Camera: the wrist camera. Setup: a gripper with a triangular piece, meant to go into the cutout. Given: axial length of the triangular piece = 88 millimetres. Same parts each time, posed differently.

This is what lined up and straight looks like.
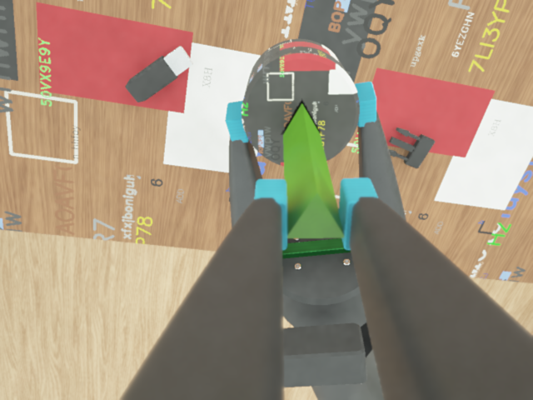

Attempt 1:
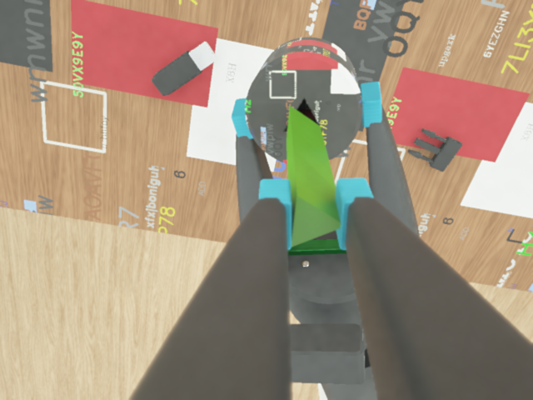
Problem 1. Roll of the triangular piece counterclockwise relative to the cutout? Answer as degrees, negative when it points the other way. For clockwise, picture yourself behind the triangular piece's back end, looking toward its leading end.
+25
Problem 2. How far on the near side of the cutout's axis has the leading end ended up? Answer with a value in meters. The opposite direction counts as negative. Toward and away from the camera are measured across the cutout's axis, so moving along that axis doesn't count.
-0.0006

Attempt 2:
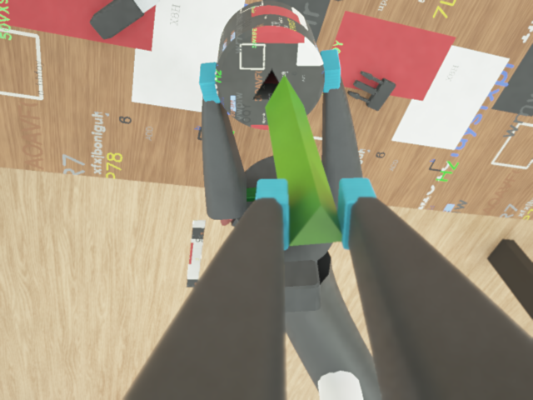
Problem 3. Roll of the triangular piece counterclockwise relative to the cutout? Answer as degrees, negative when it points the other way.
+3
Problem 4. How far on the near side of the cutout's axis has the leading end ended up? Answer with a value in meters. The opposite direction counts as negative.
+0.0091

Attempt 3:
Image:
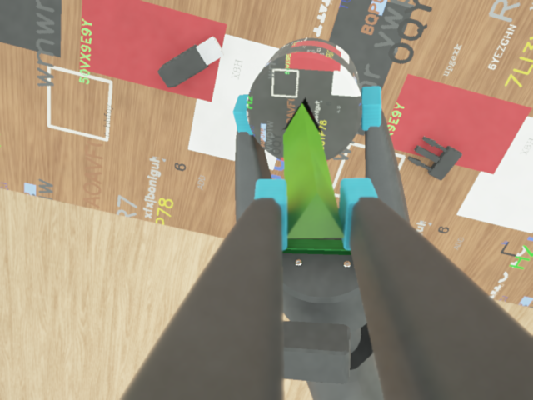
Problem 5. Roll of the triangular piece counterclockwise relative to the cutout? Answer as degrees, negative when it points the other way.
+3
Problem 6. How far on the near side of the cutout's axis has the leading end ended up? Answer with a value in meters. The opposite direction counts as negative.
+0.0003

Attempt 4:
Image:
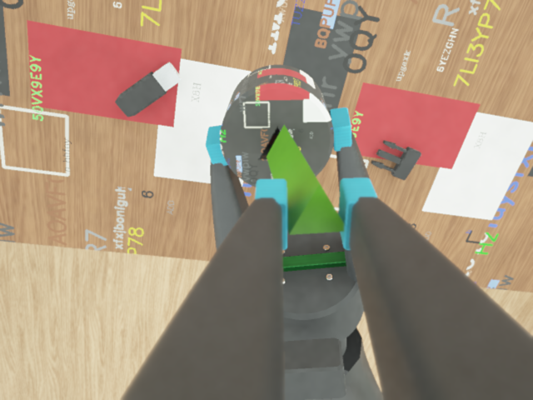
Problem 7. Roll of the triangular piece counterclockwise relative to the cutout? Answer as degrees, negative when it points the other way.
0
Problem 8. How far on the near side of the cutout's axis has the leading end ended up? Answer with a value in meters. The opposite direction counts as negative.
+0.0031

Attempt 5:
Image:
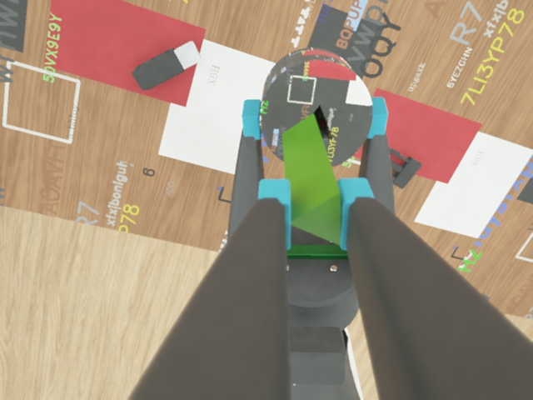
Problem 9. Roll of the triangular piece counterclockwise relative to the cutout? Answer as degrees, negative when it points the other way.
-19
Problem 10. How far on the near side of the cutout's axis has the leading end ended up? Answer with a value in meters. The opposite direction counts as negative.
+0.0027

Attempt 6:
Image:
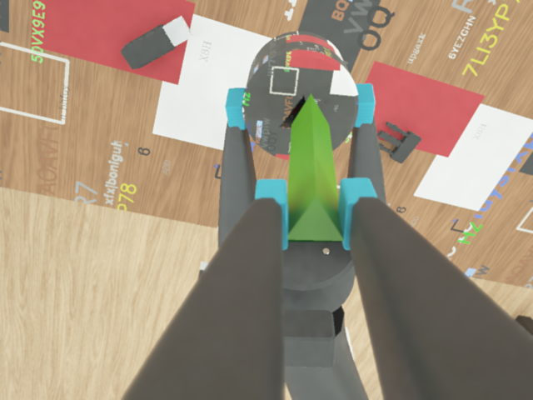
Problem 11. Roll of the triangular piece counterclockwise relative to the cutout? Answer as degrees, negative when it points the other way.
+6
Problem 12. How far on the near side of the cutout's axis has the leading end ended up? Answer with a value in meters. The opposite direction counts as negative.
+0.0039

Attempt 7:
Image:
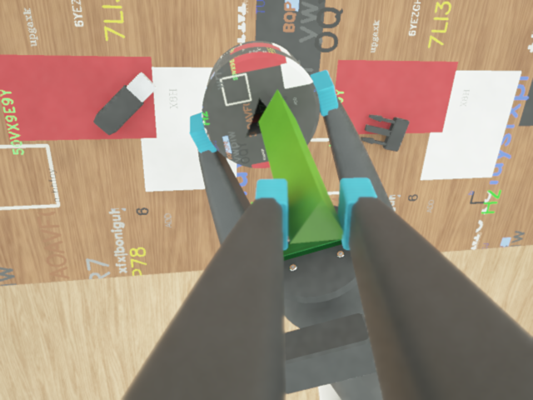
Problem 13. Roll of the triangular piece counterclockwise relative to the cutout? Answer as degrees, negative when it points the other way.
-9
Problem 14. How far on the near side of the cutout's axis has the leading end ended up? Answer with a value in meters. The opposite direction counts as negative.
+0.0046
